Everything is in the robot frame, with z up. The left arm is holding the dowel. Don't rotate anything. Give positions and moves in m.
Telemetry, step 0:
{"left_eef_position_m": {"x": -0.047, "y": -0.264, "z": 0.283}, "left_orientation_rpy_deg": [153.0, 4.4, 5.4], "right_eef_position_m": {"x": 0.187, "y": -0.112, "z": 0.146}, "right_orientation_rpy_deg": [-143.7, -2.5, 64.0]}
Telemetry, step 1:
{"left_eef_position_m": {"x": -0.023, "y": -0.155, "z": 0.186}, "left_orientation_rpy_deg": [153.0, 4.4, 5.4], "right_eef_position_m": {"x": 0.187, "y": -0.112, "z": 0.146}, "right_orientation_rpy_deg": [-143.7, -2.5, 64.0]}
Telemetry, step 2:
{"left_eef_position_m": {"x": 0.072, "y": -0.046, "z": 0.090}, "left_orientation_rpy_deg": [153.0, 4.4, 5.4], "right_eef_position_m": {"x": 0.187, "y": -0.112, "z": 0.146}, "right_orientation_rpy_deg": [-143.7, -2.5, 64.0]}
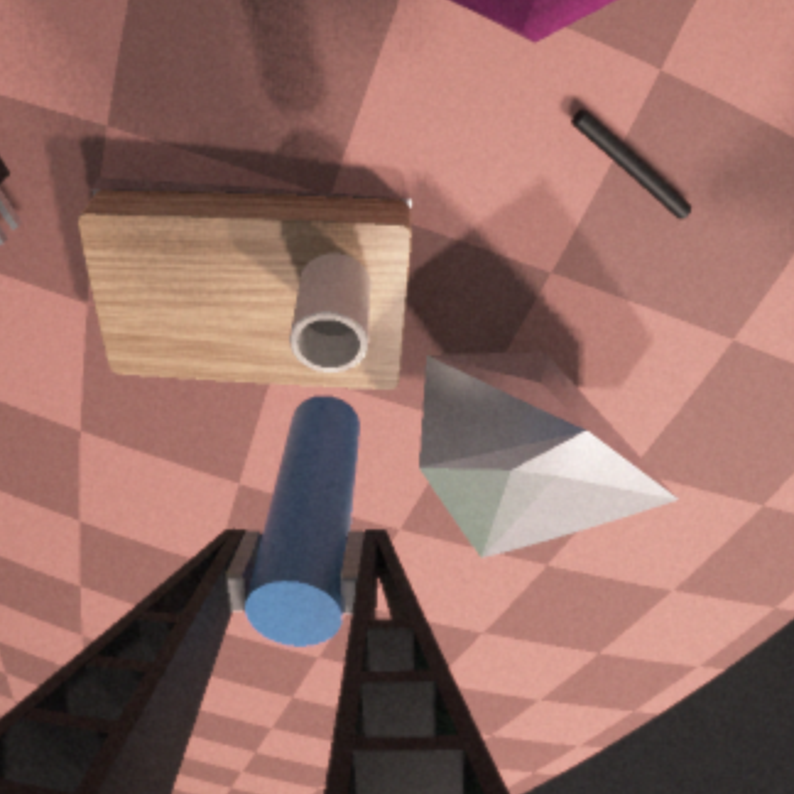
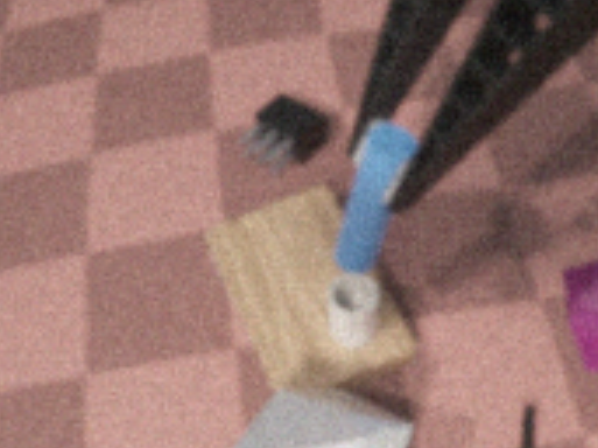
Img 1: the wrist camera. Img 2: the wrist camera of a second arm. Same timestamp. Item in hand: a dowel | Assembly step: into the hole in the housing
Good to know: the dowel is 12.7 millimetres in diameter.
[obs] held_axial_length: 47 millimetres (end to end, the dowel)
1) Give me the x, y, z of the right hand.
{"x": 0.187, "y": -0.112, "z": 0.146}
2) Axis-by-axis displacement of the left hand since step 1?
{"x": 0.095, "y": 0.109, "z": -0.096}
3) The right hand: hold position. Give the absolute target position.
{"x": 0.187, "y": -0.112, "z": 0.146}
